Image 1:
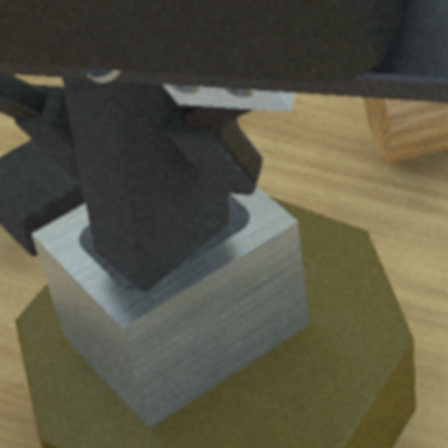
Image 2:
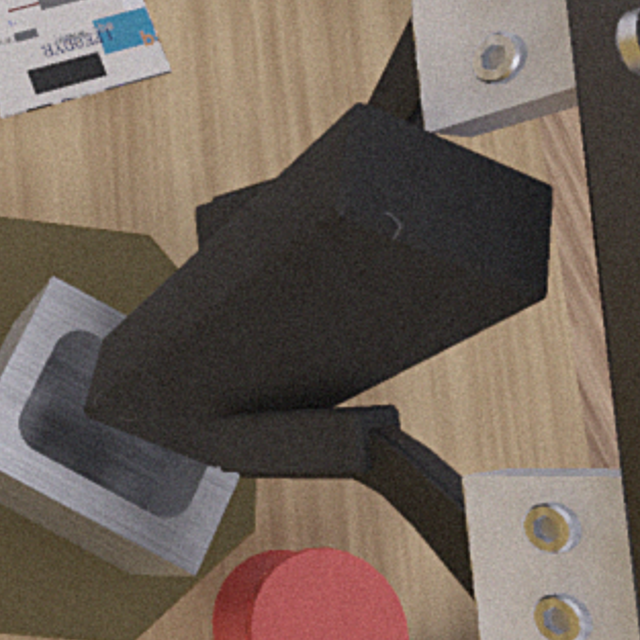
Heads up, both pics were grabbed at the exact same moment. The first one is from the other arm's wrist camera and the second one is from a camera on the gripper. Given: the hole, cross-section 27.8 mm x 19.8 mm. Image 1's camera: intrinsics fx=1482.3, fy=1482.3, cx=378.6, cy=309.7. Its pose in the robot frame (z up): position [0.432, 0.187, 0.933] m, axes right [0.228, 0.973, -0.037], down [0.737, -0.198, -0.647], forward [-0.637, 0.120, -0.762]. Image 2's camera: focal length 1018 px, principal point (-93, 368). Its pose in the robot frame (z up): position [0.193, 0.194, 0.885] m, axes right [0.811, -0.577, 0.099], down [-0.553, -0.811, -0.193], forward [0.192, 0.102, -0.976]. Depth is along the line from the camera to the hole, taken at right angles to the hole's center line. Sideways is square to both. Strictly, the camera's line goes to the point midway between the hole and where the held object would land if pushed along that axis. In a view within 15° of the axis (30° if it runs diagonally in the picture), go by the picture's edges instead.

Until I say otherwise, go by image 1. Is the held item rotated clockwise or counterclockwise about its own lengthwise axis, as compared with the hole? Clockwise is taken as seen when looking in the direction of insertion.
counterclockwise
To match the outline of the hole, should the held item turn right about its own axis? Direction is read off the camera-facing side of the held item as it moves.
no
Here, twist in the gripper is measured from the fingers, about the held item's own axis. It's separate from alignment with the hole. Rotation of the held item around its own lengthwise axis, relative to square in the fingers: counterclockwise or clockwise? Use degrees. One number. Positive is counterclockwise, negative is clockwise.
-27
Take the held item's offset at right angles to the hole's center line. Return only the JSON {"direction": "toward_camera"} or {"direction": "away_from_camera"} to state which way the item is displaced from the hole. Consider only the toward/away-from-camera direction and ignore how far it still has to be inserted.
{"direction": "toward_camera"}
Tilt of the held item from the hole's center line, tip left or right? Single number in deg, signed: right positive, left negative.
-3
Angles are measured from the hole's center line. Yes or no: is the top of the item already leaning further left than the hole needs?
no
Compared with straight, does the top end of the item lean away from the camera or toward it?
toward
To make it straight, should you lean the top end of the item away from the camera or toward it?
away
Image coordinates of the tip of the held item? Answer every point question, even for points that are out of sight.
(162, 236)
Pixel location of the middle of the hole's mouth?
(164, 227)
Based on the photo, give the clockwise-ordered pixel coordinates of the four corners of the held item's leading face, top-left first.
(97, 251), (179, 184), (226, 222), (144, 291)
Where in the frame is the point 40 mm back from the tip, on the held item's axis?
(146, 94)
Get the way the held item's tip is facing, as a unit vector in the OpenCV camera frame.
[-0.07, 0.50, 0.86]
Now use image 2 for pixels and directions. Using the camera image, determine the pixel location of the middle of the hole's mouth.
(122, 422)
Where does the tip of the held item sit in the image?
(158, 403)
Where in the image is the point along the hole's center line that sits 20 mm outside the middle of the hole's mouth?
(170, 400)
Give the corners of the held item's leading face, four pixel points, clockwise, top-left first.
(105, 342), (227, 392), (213, 464), (86, 414)
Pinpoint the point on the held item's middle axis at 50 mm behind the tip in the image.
(385, 243)
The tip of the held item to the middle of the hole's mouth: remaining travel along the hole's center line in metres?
0.0030 m
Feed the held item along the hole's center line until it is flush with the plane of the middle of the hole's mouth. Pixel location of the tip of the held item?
(151, 406)
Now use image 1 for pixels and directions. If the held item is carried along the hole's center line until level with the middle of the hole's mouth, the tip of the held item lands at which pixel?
(165, 248)
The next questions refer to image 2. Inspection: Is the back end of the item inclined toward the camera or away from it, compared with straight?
The back end is inclined 11° away from the camera.
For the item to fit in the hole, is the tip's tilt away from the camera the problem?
No
